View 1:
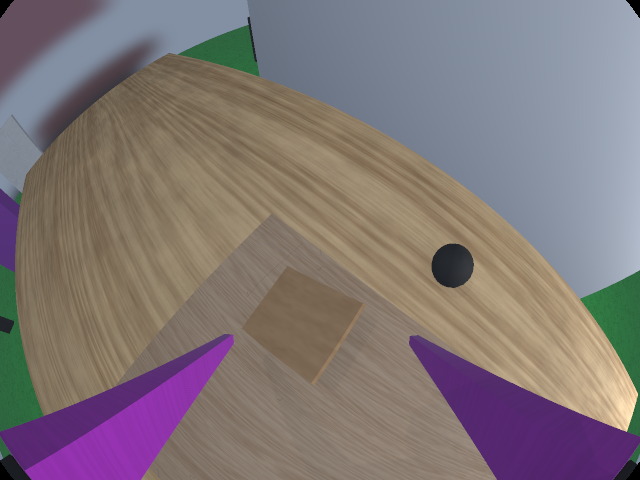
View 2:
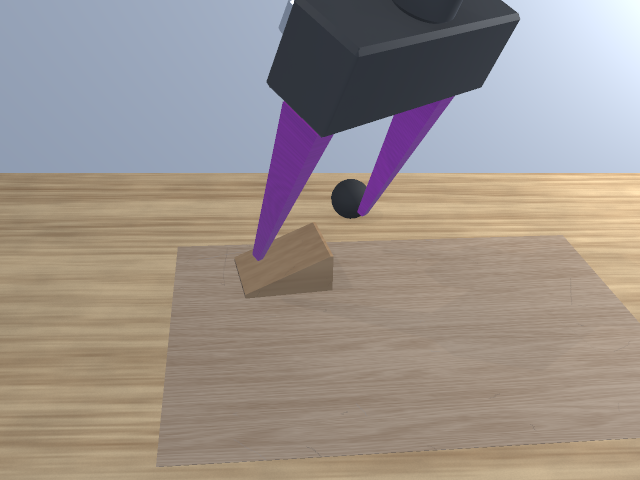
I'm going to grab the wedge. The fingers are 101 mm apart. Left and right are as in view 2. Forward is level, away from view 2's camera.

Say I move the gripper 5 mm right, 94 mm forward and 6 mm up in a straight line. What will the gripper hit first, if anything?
Nothing
